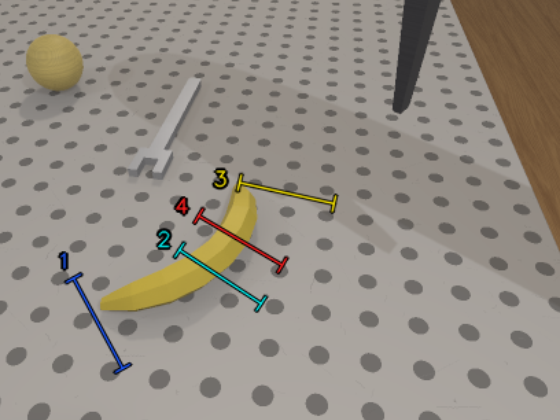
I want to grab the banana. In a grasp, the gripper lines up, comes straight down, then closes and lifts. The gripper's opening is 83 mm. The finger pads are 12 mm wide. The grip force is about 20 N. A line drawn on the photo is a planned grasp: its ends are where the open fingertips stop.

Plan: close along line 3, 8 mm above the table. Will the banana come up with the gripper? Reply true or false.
false
